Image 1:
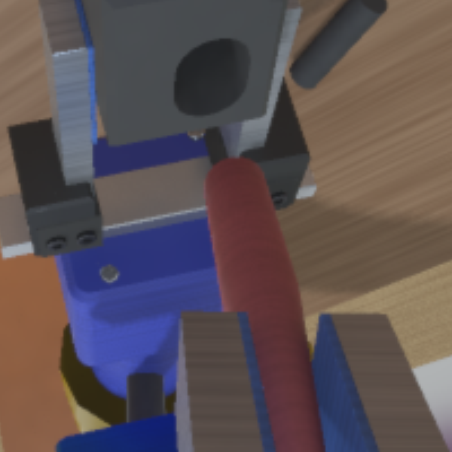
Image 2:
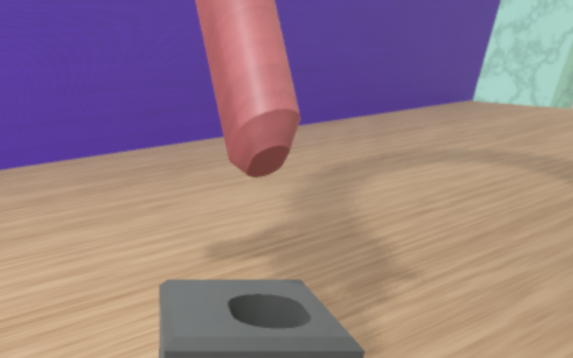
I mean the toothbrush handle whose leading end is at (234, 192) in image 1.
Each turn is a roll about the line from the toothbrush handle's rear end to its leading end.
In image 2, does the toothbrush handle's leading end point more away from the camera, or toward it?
toward

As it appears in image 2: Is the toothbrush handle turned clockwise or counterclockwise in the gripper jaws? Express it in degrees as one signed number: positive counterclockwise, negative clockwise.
-11

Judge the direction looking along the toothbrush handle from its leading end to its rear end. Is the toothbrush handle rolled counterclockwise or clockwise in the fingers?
clockwise
